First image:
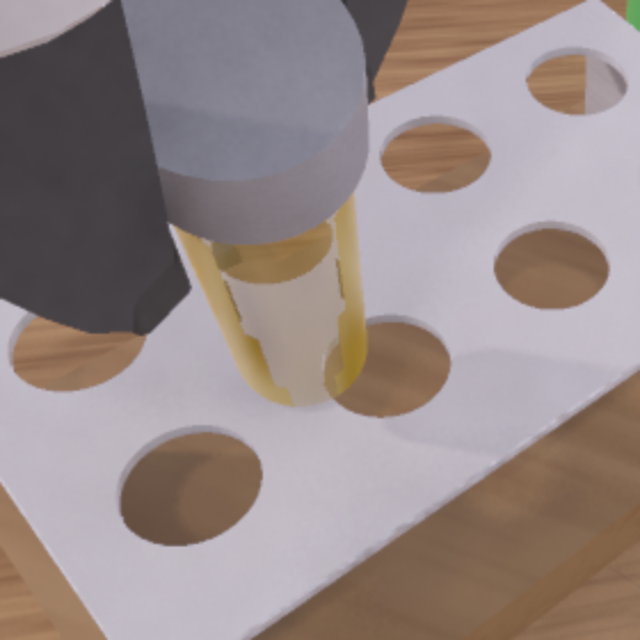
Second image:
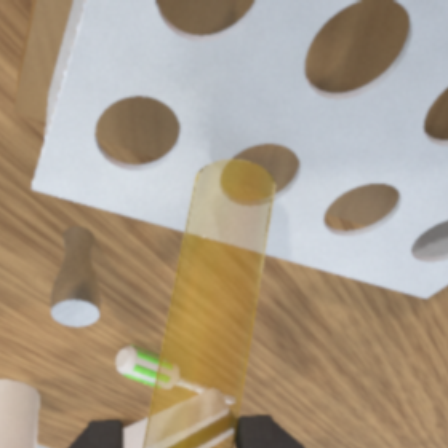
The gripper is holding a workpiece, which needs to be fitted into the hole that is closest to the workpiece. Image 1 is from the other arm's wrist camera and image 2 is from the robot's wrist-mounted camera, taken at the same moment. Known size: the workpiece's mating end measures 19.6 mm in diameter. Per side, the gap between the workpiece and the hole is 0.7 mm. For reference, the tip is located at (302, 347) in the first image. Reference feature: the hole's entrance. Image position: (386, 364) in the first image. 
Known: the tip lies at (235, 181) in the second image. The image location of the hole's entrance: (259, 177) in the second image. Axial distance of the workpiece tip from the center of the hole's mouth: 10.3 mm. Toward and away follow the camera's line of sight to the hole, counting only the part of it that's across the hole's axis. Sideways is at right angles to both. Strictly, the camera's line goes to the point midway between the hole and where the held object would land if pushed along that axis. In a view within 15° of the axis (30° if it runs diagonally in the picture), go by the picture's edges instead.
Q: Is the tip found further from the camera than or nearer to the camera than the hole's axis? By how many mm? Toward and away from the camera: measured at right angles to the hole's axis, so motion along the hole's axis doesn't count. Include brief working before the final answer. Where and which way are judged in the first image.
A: The first image: tip at (302, 347), hole at (386, 364)
The second image: tip at (235, 181), hole at (259, 177)
Let g be the gap along the axis, d the offset away from the first image's camera, and s the offset to the right in the first image
s ≈ -12.1 mm
In the first image it looks 5.0 mm out along the axis: 0.58 g + 0.81 d + 0.04 s = 5.0
In the second image it looks -0.4 mm out along the axis: 0.7 g - 0.31 d + 0.64 s = -0.4
Solving: g = 10.2 mm, d = -0.6 mm
So: 0.6 mm nearer

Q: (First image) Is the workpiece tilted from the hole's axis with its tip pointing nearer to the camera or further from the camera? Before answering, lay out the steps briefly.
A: Tip at (302, 347)
50 mm back along its center line: (268, 217)
If it were straight, that would be at (231, 107)
The difference has a component of 97.7 px nearer to the camera
At about 5.97 px/mm, that's 97.7 / 5.97 = 16.4 mm
Its rear end leans asin(16.4 / 50) = 19° that way, so its tip points further from the camera
So: further

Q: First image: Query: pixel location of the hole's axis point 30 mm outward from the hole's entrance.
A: (363, 246)

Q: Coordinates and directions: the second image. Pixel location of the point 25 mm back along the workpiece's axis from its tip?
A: (218, 276)

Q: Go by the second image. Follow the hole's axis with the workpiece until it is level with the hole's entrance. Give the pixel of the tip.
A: (230, 152)

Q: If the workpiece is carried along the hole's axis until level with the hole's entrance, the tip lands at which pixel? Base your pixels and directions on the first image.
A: (313, 384)

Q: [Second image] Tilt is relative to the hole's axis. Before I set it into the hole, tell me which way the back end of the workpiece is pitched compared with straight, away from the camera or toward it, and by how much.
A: Away from the camera by 10°
